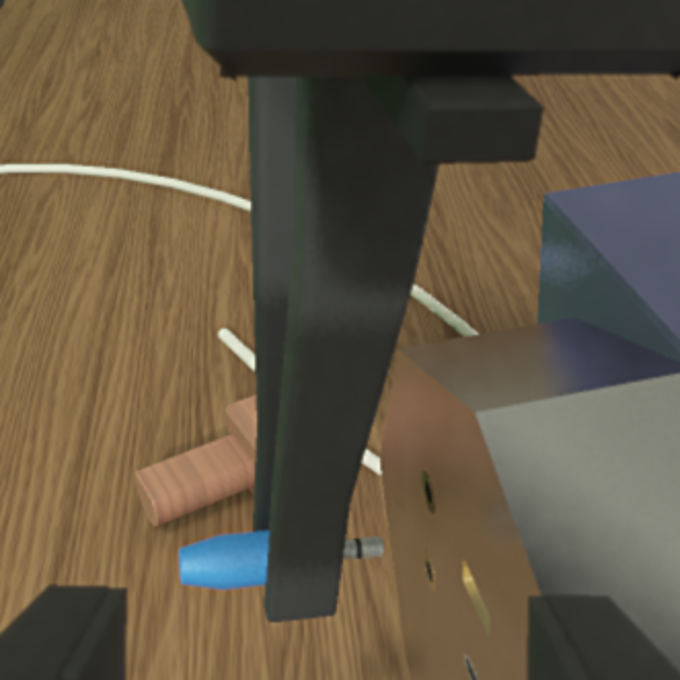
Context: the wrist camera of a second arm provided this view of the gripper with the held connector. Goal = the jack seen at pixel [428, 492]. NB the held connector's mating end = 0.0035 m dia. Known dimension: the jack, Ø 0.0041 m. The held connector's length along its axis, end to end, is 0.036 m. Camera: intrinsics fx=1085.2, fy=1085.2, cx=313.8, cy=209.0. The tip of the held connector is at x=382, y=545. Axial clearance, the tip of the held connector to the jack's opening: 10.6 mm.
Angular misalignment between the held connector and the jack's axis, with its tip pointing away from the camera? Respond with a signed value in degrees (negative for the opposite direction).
+5
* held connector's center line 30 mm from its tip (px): x=216, y=562
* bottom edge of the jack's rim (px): x=431, y=503
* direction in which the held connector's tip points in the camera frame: [0.98, -0.03, 0.21]
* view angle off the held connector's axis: 75°
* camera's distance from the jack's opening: 20.8 cm
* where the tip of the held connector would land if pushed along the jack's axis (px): x=438, y=534
